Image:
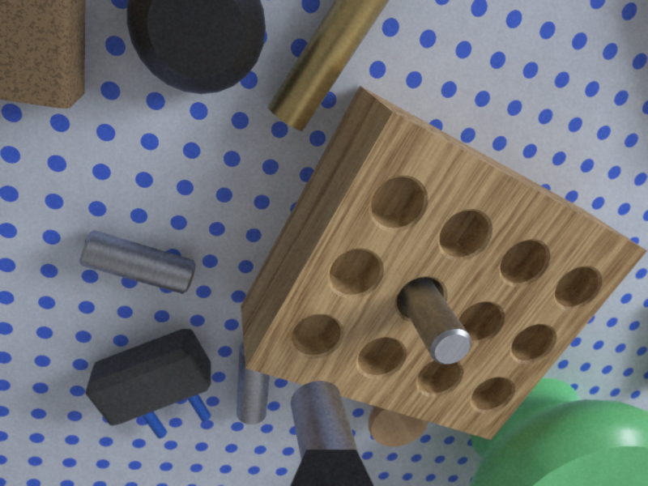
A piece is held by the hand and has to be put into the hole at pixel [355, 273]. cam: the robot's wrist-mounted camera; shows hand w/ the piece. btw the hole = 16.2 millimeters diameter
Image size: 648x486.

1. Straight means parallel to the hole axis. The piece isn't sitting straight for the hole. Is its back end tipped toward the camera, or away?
Away
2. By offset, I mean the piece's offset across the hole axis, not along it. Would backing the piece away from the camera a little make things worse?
Yes
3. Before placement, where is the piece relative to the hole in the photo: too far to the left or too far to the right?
It's too far to the left.
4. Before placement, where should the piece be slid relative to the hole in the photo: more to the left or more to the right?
It should be slid more to the right.
